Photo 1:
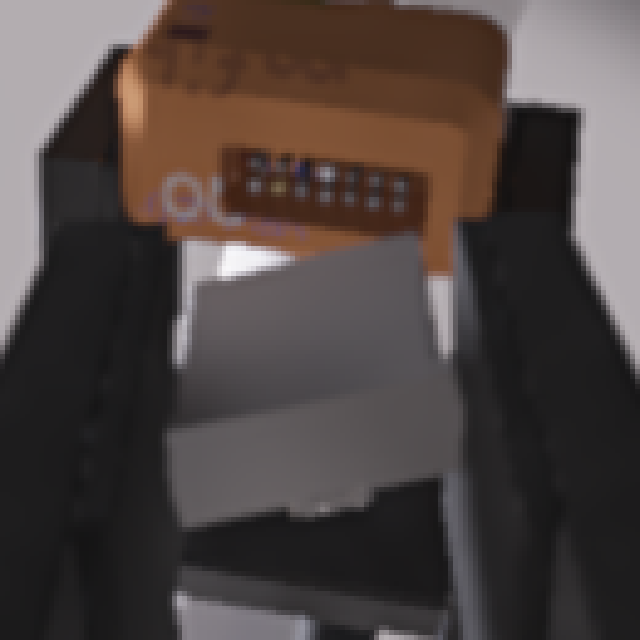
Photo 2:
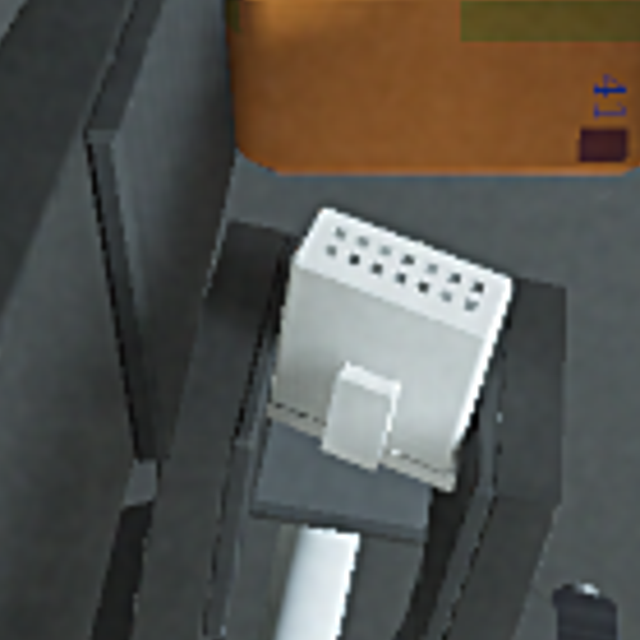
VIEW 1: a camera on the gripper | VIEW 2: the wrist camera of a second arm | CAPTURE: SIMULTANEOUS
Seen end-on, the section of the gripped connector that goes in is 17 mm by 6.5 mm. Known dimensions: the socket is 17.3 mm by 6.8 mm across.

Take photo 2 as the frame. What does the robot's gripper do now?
Tilt the gripped connector's back end 10 degrees to the right and 8 degrees toward the viewer, pivoting on its leading end. Twist it 17 degrees clockwise, as seen from its back end. Move the gripped connector 1.8 mm to the right. Then push it straight in.

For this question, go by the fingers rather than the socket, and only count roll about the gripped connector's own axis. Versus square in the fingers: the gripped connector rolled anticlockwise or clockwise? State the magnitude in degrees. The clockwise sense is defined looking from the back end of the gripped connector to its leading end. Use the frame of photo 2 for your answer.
13 degrees anticlockwise
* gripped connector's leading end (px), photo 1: (312, 294)
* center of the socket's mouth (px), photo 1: (323, 194)
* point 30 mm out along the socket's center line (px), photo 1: (239, 430)
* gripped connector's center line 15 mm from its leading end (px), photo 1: (314, 403)
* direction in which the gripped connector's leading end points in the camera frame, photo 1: [-0.03, -0.47, 0.88]
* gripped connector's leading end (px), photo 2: (403, 268)
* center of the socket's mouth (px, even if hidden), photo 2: (424, 127)
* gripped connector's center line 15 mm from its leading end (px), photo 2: (375, 382)
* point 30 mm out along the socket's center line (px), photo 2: (427, 411)
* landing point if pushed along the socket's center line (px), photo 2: (400, 127)
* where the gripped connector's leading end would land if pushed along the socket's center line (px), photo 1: (344, 197)

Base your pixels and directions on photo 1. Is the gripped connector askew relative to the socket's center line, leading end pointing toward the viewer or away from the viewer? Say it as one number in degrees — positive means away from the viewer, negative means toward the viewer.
10

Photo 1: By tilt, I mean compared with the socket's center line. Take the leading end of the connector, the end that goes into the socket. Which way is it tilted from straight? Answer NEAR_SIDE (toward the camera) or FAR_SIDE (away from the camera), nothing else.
FAR_SIDE
